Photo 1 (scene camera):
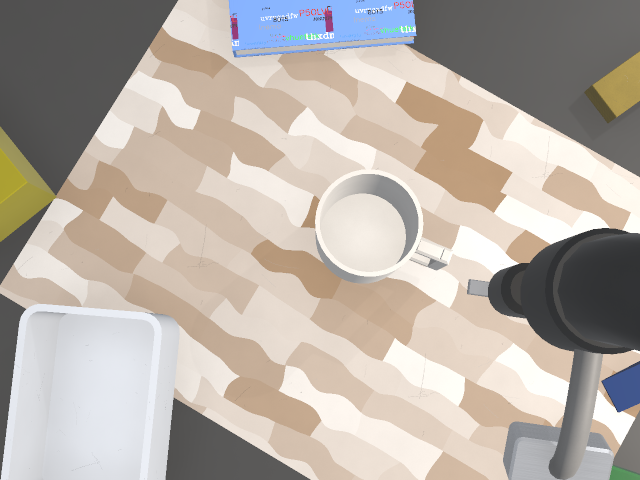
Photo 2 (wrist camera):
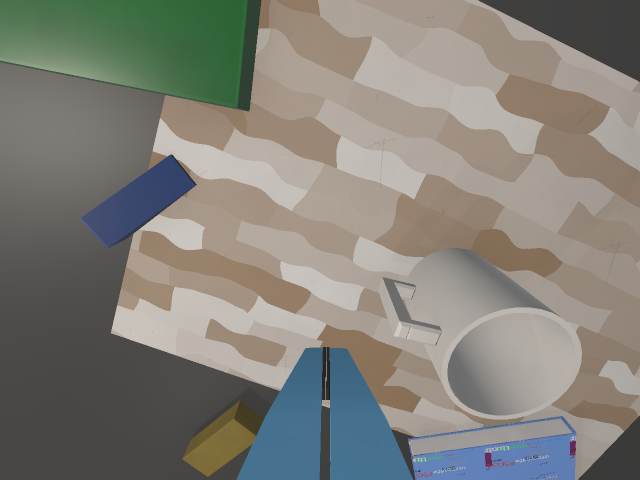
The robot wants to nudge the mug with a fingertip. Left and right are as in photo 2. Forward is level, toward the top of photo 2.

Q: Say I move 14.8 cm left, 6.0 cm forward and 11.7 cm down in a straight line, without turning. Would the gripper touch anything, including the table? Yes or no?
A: No
